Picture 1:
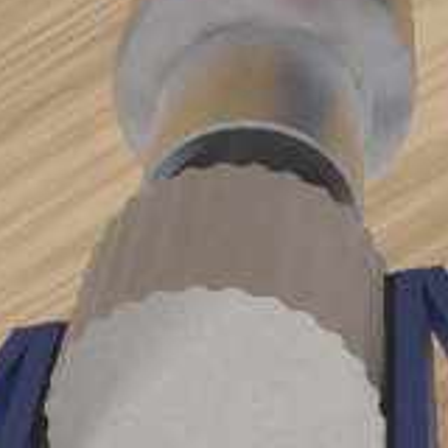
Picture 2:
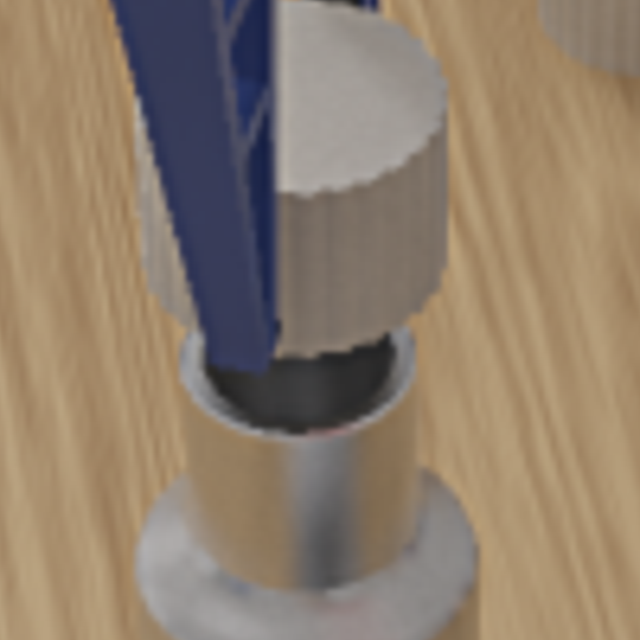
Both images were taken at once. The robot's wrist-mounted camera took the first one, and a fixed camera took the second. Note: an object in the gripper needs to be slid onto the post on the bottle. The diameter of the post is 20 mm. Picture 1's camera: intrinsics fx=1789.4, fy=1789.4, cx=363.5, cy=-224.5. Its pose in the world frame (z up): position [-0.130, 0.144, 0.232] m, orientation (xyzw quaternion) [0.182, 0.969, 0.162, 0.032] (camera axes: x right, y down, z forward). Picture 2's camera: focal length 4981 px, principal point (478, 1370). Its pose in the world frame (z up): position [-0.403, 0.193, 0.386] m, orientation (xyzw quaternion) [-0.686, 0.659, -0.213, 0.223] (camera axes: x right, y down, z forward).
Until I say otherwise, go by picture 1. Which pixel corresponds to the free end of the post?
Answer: (248, 224)
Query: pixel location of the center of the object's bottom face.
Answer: (239, 297)
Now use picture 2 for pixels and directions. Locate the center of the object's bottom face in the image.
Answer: (294, 256)
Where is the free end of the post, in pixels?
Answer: (298, 354)
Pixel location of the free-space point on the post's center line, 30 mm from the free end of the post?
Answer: (286, 69)
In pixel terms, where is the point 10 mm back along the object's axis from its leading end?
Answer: (292, 158)
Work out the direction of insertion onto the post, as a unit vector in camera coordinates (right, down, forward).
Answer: [0.00, 0.59, 0.81]
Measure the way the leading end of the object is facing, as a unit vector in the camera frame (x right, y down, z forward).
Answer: [-0.01, 0.62, 0.79]
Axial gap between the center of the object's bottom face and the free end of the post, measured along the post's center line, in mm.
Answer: 10.6 mm
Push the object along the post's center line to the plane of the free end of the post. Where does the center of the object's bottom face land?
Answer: (298, 353)
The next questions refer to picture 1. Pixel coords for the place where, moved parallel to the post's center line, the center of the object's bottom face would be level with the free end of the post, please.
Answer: (247, 224)
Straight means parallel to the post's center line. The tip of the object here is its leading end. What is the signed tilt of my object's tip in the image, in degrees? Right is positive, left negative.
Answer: 2°
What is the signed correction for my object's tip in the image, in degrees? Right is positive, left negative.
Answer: -2°
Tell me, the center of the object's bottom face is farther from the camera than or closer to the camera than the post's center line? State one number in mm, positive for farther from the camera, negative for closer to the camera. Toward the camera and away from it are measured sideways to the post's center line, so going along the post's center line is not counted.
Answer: 0.0
